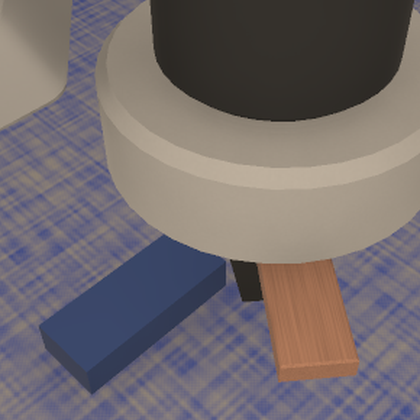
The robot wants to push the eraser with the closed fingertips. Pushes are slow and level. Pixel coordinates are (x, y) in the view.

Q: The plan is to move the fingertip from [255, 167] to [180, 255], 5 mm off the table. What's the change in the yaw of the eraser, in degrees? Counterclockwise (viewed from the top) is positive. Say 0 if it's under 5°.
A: 0
